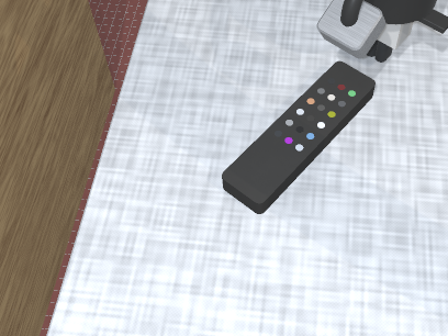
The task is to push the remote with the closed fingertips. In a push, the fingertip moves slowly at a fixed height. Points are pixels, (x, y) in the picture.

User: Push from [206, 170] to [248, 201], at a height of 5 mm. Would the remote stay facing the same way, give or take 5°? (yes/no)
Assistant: no
